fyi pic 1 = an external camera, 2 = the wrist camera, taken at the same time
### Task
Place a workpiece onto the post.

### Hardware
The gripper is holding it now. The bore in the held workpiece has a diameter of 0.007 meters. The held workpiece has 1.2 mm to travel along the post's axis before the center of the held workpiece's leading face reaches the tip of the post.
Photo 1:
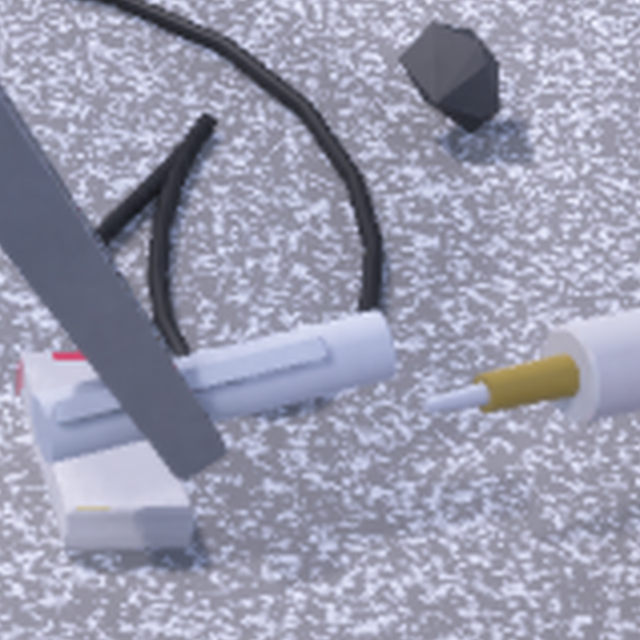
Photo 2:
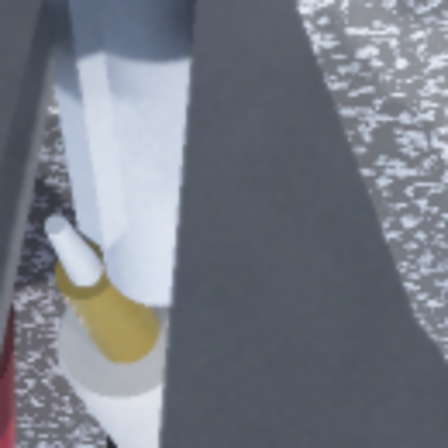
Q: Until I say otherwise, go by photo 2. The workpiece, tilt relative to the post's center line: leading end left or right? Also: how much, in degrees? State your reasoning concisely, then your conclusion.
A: Leading end at (163, 257)
30 mm back along its center line: (135, 17)
If it were straight, that would be at (58, 79)
The difference has a component of 71.3 px right
At about 13.69 px/mm, that's 71.3 / 13.69 = 5.2 mm
Its tail end leans asin(5.2 / 30) = 10° that way, so its leading end points left
So: left, 10°

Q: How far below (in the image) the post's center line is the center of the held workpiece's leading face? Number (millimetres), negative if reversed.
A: +4.5

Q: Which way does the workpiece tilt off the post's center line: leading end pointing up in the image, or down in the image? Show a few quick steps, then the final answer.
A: Leading end at (163, 257)
30 mm back along its center line: (135, 17)
If it were straight, that would be at (58, 79)
The difference has a component of 60.2 px up in the image
At about 12.21 px/mm, that's 60.2 / 12.21 = 4.9 mm
Its tail end leans asin(4.9 / 30) = 9° that way, so its leading end points down in the image
So: down
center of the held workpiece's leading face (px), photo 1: (384, 344)
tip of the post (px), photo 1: (425, 406)
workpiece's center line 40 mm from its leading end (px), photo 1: (106, 413)
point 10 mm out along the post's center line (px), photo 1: (362, 420)
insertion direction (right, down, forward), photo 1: [0.87, -0.18, 0.46]
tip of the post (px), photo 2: (55, 224)
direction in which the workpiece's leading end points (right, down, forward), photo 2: [0.03, 0.68, 0.73]
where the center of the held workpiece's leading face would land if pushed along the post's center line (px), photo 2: (167, 263)
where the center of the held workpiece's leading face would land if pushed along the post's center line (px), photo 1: (392, 342)

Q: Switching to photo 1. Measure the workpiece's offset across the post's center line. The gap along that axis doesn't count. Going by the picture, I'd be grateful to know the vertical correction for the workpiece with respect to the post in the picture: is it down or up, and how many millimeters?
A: Down, 9.4 mm

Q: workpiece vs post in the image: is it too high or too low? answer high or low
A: high
